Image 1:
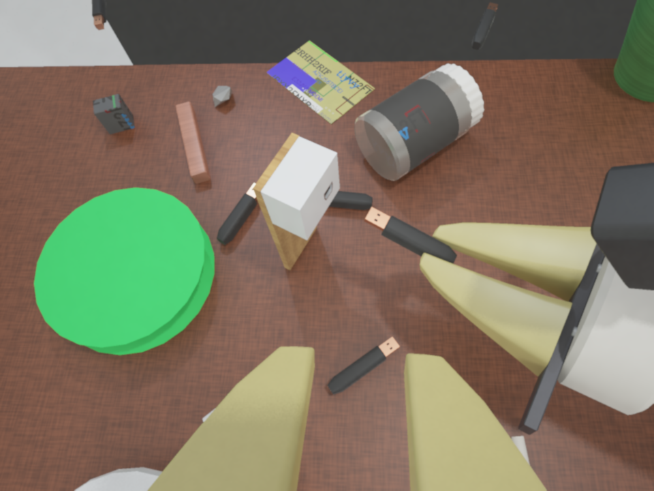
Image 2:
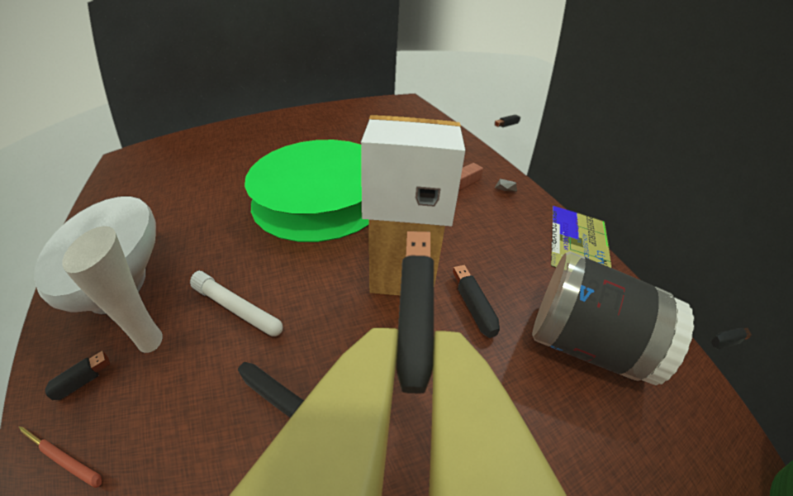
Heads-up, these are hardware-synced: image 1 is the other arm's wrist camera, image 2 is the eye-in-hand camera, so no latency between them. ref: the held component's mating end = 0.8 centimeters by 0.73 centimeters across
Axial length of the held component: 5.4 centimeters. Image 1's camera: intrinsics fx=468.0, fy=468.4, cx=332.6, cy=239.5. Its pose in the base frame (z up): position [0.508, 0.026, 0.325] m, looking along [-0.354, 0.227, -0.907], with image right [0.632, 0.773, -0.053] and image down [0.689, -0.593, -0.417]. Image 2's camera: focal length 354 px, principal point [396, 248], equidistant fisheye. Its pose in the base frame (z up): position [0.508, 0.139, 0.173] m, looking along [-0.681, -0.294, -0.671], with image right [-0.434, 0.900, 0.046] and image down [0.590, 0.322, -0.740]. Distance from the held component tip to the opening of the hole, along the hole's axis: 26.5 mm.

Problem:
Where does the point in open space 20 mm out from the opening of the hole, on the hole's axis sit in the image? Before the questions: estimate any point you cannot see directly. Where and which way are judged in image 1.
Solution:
[359, 205]
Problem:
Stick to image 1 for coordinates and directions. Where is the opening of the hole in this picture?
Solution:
[328, 191]
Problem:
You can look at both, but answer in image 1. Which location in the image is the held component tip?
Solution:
[367, 214]
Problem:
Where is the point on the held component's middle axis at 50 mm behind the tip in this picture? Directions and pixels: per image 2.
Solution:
[414, 377]
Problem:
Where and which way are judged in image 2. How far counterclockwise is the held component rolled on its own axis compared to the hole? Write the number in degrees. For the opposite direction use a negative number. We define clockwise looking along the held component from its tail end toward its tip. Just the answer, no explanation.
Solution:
3.2
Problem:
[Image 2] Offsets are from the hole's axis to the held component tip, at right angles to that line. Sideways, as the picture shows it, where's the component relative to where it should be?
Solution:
Too far left
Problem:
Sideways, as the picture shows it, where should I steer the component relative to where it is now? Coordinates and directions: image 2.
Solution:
Further right
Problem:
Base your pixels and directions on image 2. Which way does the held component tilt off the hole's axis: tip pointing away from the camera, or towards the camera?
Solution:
Towards
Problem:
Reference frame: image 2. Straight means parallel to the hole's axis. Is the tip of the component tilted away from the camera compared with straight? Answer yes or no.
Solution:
no
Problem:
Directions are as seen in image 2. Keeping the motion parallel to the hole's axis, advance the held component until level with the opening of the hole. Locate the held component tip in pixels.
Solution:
[420, 196]
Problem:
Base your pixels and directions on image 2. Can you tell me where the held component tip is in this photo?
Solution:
[418, 237]
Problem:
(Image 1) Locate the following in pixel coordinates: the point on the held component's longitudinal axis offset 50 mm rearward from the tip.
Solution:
[446, 257]
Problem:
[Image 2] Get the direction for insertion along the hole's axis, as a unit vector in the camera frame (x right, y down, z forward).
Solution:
[0.07, -0.67, 0.74]
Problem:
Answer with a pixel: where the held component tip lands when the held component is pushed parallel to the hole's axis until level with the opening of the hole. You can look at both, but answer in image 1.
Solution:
[325, 195]
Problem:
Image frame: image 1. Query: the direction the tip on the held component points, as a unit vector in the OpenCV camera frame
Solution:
[-0.88, -0.48, 0.06]
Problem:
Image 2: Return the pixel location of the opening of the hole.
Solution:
[427, 196]
